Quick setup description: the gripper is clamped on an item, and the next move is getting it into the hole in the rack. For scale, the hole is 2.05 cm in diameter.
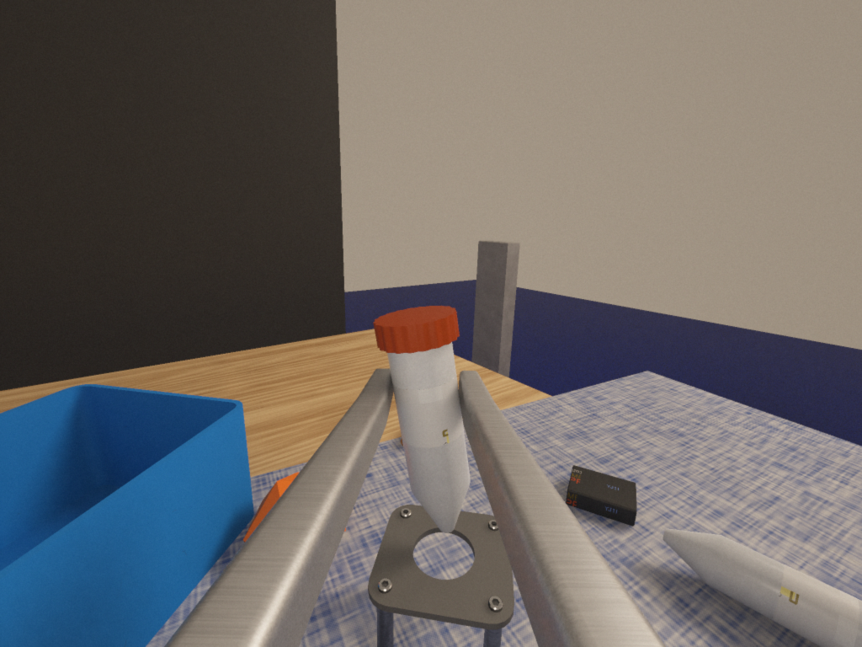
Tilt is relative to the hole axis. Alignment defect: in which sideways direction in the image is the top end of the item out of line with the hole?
Left
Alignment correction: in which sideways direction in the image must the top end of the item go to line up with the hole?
Right
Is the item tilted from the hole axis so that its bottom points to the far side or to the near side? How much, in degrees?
Near side, 0.5°
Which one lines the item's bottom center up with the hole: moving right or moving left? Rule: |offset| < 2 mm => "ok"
ok
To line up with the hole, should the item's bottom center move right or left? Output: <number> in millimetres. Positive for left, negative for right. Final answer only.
+0.8
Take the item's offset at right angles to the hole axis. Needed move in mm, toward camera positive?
2.0 mm
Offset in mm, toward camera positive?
-2.0 mm
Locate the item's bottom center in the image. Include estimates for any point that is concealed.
[447, 527]
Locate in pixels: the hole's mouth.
[443, 551]
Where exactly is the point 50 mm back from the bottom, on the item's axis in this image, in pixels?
[425, 388]
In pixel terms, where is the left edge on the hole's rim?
[413, 548]
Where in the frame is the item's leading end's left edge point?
[440, 527]
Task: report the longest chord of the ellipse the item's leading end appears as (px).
14 px
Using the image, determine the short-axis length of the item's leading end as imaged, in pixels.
11 px
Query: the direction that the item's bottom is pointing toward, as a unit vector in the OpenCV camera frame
[0.14, 0.96, 0.22]
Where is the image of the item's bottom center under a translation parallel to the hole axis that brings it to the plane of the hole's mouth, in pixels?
[446, 546]
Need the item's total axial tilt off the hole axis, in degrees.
9.5°
